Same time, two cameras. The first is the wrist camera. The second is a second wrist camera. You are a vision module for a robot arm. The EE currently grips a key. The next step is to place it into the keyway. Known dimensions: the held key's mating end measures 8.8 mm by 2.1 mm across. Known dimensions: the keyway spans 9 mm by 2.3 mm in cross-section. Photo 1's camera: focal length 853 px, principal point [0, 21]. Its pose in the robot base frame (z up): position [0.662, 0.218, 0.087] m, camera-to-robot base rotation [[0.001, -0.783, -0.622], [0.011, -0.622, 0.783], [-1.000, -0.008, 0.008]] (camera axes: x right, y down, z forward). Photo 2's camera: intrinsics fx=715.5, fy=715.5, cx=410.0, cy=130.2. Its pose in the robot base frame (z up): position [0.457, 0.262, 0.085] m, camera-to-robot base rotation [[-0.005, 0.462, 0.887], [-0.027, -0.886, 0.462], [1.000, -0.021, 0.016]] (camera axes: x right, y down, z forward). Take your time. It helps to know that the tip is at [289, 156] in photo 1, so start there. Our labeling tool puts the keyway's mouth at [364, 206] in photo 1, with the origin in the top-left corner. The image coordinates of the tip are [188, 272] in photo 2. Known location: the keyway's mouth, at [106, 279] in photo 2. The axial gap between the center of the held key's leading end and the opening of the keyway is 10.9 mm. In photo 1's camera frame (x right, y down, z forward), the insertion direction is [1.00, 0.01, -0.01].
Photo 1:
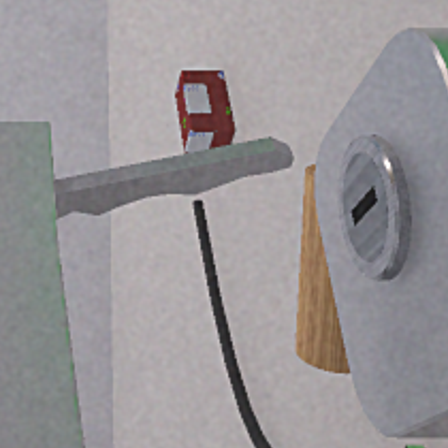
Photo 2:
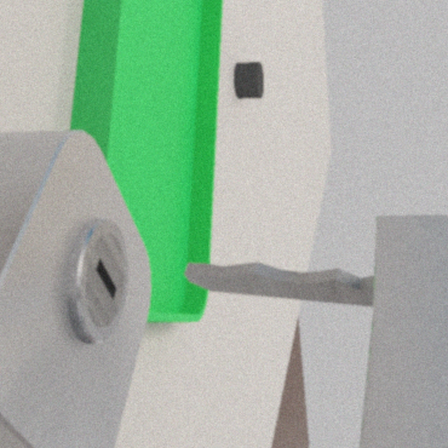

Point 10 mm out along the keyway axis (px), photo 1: [291, 205]
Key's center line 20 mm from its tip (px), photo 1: [145, 184]
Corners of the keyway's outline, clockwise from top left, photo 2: [99, 257], [116, 288], [112, 300], [95, 269]
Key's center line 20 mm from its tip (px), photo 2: [301, 282]
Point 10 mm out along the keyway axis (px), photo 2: [169, 278]
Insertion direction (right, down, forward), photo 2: [-1.00, 0.02, -0.02]
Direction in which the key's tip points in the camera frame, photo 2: [-0.98, -0.05, 0.17]
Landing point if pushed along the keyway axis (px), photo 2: [124, 273]
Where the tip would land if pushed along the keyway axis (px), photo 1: [370, 156]
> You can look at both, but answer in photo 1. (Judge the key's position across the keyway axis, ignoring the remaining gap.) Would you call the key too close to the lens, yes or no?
Yes
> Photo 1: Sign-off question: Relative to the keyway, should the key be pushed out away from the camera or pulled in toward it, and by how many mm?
Out away from the camera, 3.2 mm
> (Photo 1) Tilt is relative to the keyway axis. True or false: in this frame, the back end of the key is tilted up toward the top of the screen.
False
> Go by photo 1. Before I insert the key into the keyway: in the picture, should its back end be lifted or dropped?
Lifted
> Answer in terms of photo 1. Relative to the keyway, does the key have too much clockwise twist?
No.
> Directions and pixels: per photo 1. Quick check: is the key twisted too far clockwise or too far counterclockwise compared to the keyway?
counterclockwise
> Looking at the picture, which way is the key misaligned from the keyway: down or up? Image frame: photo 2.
Up
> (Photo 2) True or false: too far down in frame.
False
